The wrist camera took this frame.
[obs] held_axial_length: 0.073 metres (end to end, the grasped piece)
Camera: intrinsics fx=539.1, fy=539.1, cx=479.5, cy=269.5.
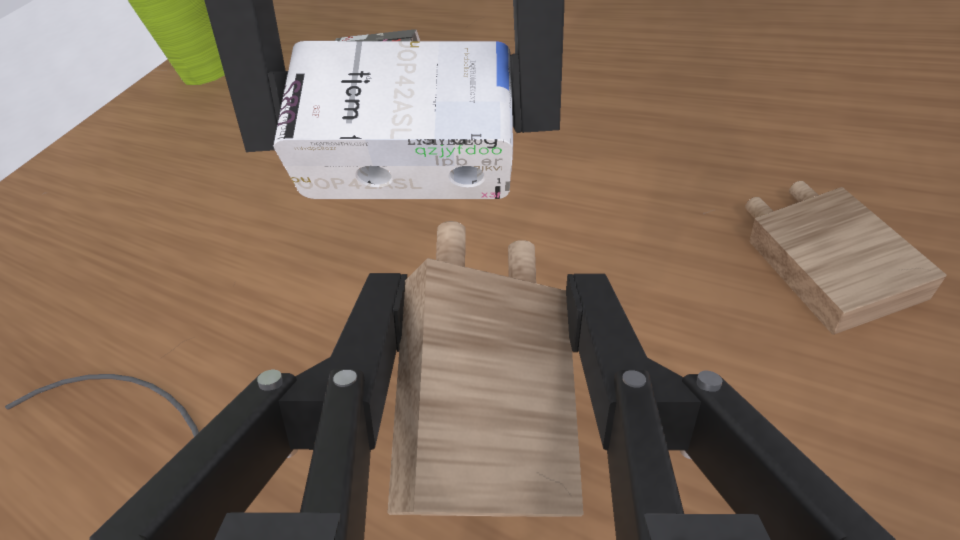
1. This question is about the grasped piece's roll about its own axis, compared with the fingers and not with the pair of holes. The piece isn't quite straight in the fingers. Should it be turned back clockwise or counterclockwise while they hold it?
It should be turned back counterclockwise, 28 degrees.
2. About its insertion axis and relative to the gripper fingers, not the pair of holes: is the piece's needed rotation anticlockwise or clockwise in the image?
anticlockwise
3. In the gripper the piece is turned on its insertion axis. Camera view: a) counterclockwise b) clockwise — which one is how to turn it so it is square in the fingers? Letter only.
a
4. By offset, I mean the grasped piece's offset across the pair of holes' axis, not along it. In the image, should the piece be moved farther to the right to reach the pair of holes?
No
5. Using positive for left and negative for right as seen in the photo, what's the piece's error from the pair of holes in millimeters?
-18 mm
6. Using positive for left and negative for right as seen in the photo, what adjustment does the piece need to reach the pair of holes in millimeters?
+18 mm
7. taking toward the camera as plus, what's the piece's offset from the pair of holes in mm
-25 mm
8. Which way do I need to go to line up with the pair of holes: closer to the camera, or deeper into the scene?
Closer to the camera.
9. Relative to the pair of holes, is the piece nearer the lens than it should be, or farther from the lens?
Farther
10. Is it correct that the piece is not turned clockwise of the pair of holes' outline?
No
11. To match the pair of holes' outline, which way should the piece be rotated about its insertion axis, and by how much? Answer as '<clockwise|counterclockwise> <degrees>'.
counterclockwise 28
